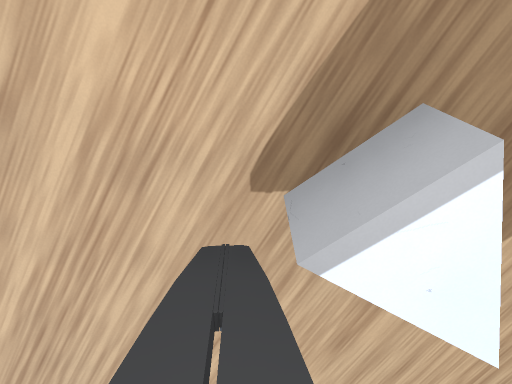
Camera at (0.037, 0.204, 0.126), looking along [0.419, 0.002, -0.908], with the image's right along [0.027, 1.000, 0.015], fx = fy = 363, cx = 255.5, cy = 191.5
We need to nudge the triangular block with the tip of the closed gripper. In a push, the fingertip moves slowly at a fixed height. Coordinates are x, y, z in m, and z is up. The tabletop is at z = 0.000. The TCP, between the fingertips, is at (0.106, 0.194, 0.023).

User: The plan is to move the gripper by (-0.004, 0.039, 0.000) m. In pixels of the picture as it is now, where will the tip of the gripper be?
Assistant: (342, 238)

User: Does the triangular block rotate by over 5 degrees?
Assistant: Yes.

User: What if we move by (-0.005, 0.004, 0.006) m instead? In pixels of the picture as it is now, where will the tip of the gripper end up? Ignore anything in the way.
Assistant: (237, 248)

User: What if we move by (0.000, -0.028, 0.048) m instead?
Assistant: (82, 383)
